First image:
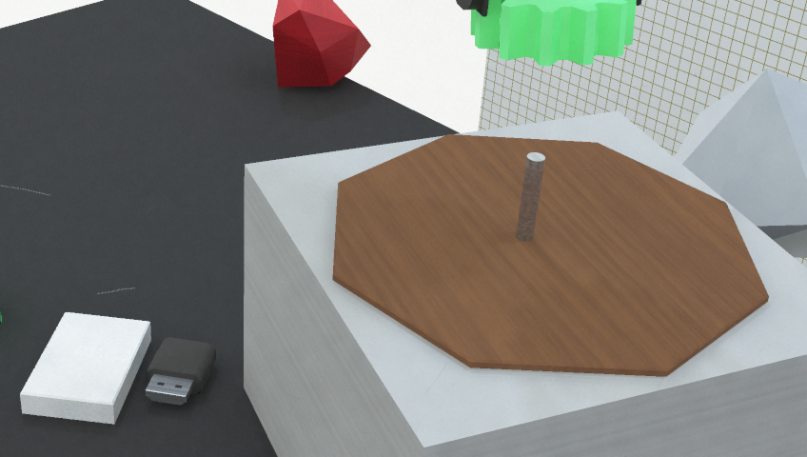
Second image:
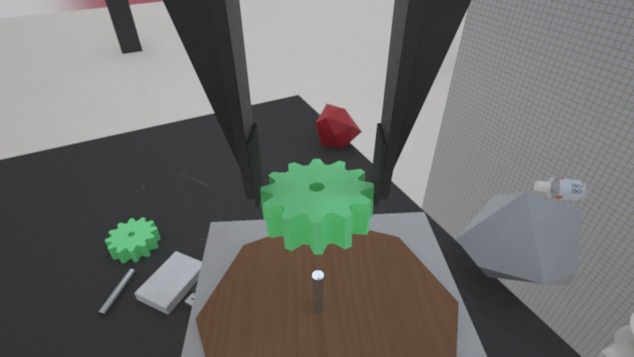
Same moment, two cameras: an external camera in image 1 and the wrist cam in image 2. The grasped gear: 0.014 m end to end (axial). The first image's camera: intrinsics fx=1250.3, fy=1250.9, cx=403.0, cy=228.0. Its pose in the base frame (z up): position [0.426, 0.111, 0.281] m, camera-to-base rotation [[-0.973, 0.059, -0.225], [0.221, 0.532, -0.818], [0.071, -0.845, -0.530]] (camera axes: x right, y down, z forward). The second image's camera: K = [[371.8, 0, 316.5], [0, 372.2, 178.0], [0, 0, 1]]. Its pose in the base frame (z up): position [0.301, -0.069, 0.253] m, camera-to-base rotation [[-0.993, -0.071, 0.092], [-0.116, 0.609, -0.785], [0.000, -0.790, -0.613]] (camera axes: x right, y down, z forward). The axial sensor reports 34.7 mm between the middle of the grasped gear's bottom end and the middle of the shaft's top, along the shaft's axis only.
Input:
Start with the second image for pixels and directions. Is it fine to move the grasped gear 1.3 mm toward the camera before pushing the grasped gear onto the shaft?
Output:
Not yet. Tilt the grasped gear's back end 2° right and 5° toward the camera, pivoting on its bottom. Then make that move, and slide it straight on.
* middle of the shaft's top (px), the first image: (536, 156)
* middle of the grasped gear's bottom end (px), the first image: (550, 38)
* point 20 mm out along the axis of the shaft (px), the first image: (545, 91)
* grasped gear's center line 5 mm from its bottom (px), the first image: (552, 19)
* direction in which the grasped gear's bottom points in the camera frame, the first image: [0.00, 0.88, 0.47]
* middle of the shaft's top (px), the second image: (317, 275)
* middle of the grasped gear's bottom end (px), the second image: (318, 216)
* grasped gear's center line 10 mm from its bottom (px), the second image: (317, 195)
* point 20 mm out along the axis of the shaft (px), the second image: (318, 244)
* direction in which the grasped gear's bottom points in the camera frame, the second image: [0.04, 0.84, 0.54]
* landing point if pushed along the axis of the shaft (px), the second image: (317, 272)
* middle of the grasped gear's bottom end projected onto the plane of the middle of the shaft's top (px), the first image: (534, 154)
